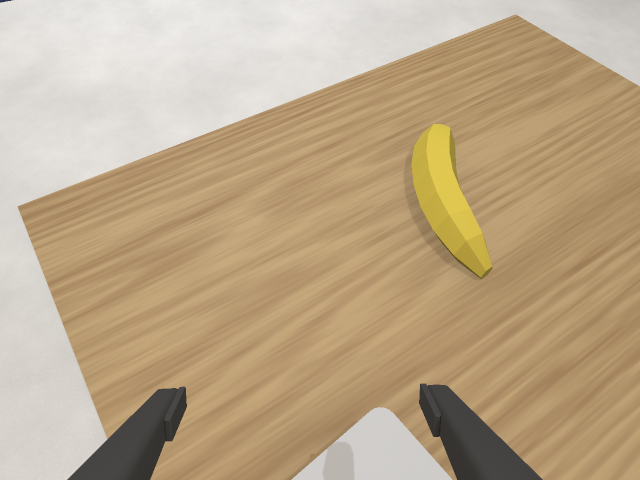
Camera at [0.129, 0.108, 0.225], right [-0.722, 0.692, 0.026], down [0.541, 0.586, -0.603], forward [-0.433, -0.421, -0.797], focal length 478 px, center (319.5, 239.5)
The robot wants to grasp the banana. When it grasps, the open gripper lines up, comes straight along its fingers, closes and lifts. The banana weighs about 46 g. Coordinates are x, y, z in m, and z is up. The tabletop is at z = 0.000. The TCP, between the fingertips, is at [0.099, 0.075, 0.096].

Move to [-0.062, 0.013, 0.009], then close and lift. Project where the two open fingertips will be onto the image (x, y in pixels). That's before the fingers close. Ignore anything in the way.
[377, 191] and [478, 191]

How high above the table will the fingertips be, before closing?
0.009 m

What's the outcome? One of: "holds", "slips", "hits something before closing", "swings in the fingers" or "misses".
holds

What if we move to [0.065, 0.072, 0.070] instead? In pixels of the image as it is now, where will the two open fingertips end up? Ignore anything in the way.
[277, 347] and [458, 345]

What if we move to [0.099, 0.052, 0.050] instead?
[174, 392] and [346, 390]

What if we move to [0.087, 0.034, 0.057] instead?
[170, 333] and [336, 331]
